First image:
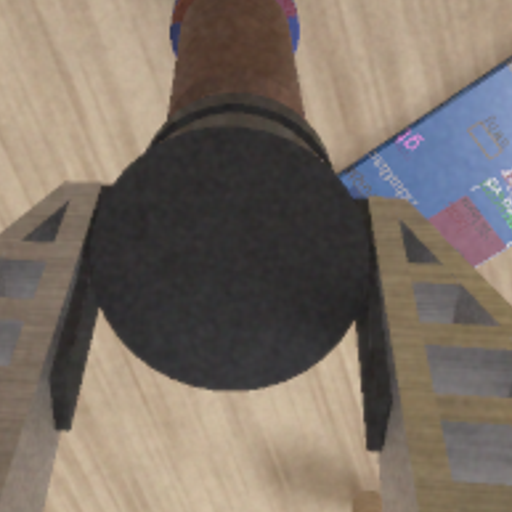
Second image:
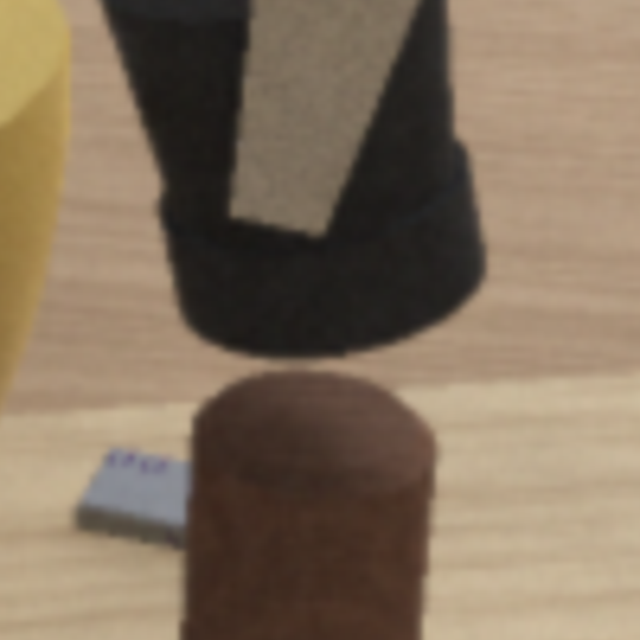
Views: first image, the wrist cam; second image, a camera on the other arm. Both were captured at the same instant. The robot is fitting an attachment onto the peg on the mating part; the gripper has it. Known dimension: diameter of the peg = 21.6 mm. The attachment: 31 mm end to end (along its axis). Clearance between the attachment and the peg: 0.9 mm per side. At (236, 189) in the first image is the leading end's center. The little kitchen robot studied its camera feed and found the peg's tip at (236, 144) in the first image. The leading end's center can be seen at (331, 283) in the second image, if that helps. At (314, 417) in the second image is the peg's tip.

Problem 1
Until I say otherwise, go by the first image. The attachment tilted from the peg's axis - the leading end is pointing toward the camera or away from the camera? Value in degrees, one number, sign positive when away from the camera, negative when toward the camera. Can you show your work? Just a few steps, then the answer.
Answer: If it were straight, the attachment would be seen about 28° from end-on
It's seen about 14° from end-on
Its tail end leans 28 - 14 = 14° toward the camera, so its leading end points away from the camera
=> 14
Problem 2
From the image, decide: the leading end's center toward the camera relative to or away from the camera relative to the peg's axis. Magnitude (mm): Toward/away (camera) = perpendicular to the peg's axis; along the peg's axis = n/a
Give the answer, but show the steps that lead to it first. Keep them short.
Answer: The first image: leading end at (236, 189), peg at (236, 144)
The second image: leading end at (331, 283), peg at (314, 417)
Let g be the gap along the axis, d the offset away from the first image's camera, and s the offset to the right in the first image
s ≈ -0.1 mm
In the first image it looks 6.1 mm out along the axis: 0.42 g + 0.91 d = 6.1
In the second image it looks 11.5 mm out along the axis: 0.88 g + 0.03 d + 0.48 s = 11.5
Solving: g = 13.1 mm, d = 0.7 mm
=> away, 0.7 mm
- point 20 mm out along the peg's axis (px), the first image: (237, 209)
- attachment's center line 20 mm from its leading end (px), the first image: (231, 231)
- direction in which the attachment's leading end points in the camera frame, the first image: [0.06, -0.25, 0.97]
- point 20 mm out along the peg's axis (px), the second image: (328, 209)
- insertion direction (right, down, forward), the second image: [-0.01, 0.95, 0.33]
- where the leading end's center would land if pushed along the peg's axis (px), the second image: (322, 418)
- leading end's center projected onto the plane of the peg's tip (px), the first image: (235, 148)
